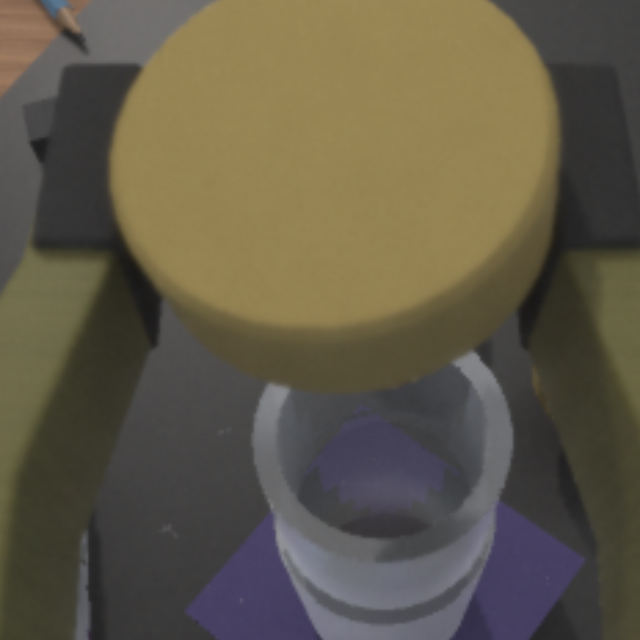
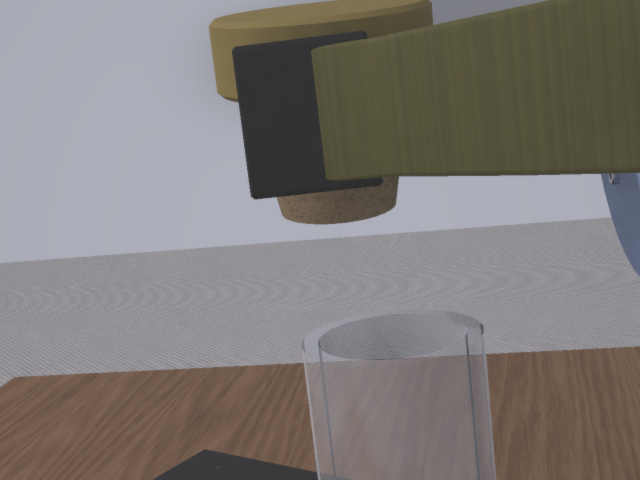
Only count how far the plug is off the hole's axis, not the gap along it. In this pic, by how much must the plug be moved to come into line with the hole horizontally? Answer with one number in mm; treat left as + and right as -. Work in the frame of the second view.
-8.2 mm
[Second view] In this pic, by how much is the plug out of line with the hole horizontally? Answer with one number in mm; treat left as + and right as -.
+8.2 mm
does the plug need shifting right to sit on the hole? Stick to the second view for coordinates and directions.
yes
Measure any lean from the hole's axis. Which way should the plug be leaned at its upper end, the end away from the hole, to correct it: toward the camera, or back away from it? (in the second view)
Back away from it
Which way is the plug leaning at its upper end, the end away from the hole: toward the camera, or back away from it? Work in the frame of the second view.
Toward the camera
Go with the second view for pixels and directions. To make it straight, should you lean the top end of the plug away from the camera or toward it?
away
